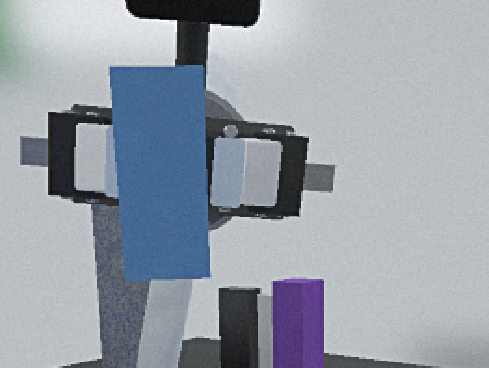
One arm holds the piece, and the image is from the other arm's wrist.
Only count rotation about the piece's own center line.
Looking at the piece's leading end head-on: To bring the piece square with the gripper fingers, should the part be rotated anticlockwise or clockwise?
Clockwise
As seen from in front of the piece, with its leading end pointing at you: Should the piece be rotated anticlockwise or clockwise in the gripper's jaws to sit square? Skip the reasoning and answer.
Clockwise
